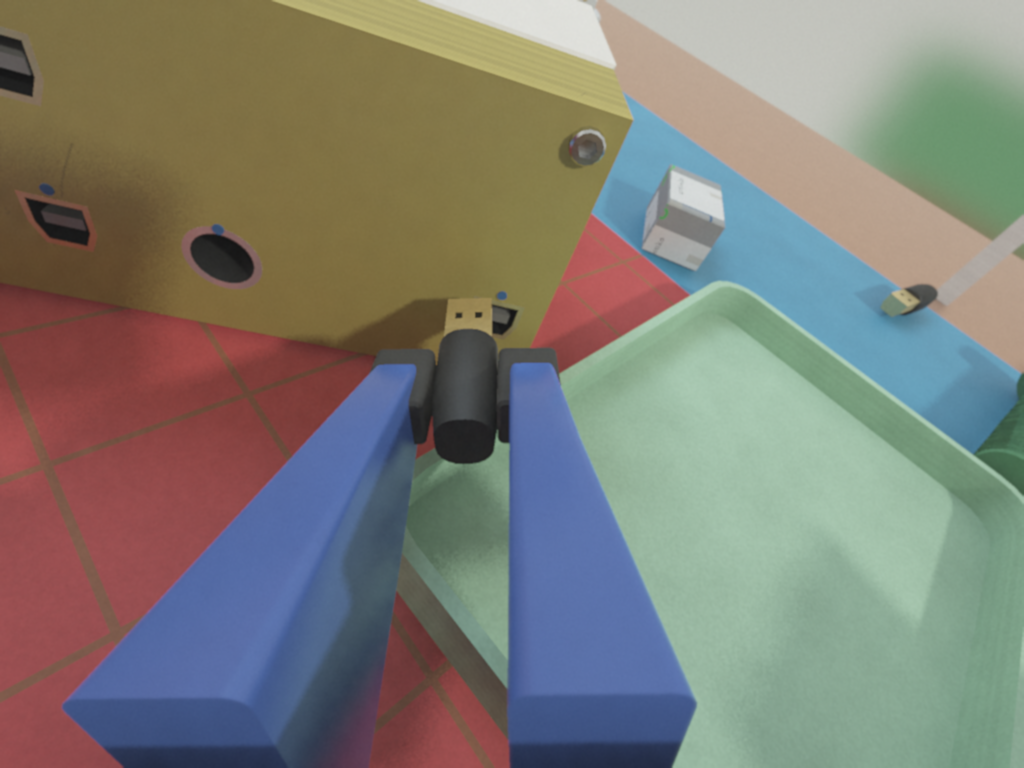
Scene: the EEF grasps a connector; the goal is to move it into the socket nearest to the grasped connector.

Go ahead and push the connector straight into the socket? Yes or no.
No. Swing the connector's tail end 7° away from the viewer, pivoting on its tip. Twist it 17° clockwise, as seen from its tail end. Shift the connector 4.5 mm to the right and 7.2 mm away from the viewer. Then guide it straight in.
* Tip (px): [471, 314]
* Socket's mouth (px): [493, 319]
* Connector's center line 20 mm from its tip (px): [467, 383]
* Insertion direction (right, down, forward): [-0.01, -0.75, 0.66]
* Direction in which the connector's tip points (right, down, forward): [-0.03, -0.67, 0.74]
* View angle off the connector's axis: 34°
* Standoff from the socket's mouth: 6.9 mm
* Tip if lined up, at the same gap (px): [492, 342]
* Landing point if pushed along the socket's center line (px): [472, 291]
